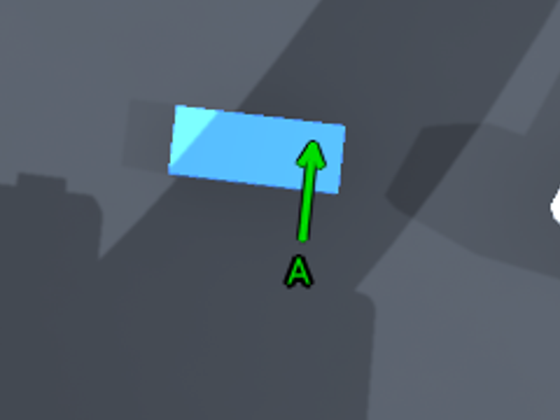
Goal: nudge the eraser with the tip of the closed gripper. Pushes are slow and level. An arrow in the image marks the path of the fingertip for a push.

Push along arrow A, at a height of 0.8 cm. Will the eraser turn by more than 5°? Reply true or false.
true
